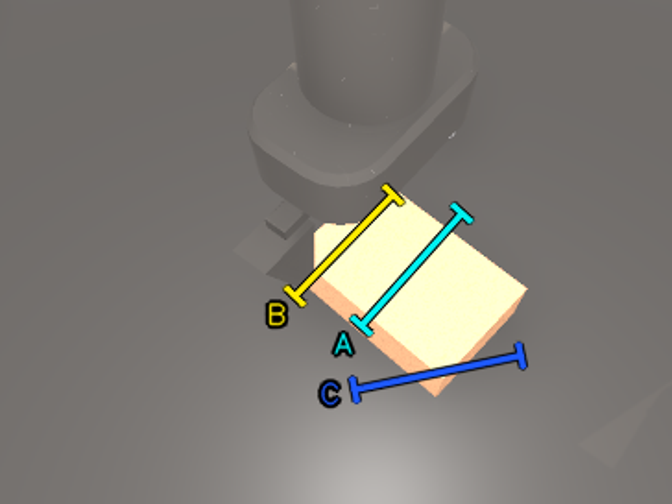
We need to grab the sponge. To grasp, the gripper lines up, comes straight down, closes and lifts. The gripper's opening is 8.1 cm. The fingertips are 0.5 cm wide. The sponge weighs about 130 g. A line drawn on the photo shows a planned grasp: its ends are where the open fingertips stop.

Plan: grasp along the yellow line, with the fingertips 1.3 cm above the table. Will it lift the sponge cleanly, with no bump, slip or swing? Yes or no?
Yes
